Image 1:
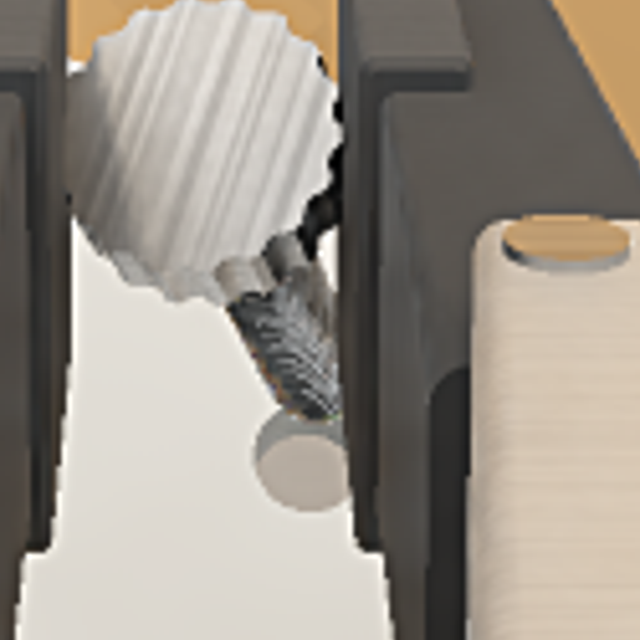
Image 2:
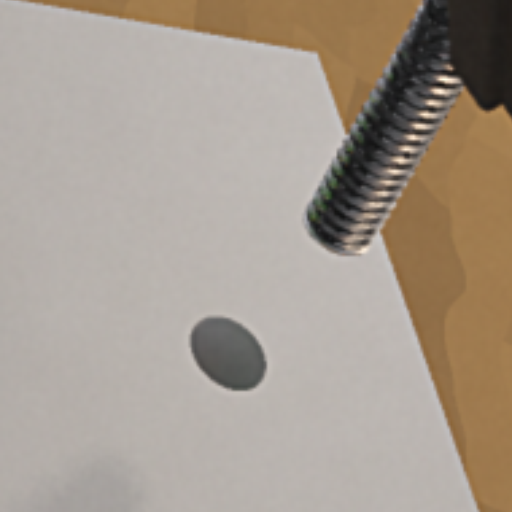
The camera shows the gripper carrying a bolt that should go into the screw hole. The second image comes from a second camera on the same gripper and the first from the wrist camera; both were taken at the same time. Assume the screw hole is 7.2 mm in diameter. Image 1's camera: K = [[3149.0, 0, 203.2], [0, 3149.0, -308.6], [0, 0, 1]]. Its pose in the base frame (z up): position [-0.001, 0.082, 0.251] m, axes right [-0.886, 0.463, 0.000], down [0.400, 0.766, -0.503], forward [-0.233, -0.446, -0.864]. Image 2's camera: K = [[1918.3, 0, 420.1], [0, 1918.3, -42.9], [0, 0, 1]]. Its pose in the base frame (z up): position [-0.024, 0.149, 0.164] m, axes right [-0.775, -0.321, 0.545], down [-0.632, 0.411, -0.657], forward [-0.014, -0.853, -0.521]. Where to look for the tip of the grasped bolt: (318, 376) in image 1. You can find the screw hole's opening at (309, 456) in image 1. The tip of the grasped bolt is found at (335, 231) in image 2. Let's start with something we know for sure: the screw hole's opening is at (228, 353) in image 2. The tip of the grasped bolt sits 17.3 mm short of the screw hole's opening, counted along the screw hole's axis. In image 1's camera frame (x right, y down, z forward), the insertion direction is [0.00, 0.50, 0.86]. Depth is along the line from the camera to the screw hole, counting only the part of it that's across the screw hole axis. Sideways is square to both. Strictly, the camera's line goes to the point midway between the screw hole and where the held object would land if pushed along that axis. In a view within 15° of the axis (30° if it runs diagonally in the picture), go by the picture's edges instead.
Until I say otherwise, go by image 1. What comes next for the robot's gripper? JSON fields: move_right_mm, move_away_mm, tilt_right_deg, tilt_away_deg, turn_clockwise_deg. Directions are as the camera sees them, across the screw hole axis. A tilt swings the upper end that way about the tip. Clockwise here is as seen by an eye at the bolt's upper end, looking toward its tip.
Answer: {"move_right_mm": -0.1, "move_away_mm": 0.3, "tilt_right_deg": 11, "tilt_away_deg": 1, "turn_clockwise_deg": 0}
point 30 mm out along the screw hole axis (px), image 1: (325, 298)
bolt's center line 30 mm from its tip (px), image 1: (228, 196)
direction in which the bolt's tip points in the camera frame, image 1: [0.18, 0.49, 0.85]
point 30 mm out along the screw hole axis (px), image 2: (428, 130)
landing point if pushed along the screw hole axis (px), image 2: (225, 354)
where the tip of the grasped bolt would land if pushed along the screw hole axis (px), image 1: (309, 461)
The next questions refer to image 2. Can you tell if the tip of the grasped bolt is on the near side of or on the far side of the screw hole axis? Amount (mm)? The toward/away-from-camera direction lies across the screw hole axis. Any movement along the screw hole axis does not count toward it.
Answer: near side, 0.3 mm
